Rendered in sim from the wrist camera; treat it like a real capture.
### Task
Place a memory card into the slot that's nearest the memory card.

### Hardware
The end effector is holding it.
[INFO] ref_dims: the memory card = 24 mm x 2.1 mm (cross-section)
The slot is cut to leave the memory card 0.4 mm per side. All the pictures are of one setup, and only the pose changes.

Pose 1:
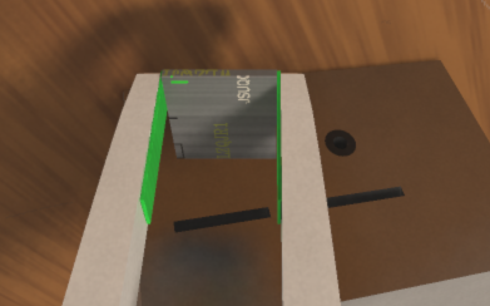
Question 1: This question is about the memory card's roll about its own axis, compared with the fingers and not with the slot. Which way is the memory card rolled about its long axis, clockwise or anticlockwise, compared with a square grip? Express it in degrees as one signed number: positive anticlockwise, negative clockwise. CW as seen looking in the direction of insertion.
0

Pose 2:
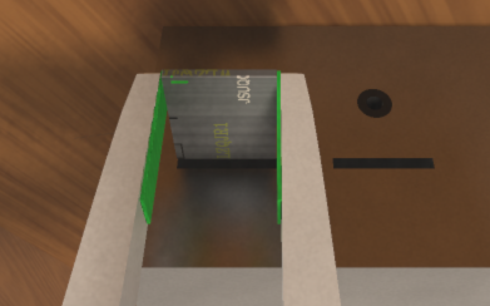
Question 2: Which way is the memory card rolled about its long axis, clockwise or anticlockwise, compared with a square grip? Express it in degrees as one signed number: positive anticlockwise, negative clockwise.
0

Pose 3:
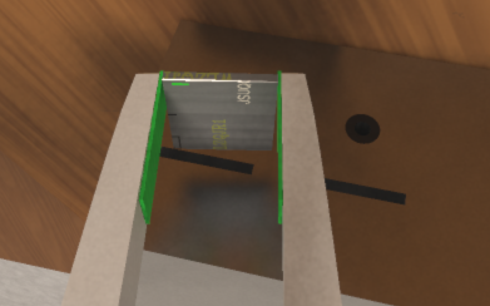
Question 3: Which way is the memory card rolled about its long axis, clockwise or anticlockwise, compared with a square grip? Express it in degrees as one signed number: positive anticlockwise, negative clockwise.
0

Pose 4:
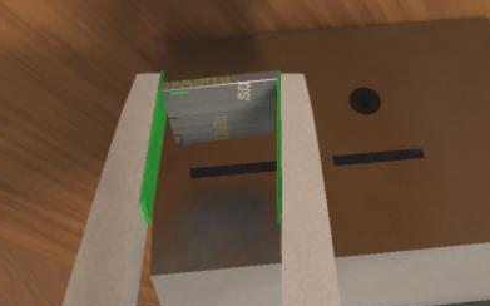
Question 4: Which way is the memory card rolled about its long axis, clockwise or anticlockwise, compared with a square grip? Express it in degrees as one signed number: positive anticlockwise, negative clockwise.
7
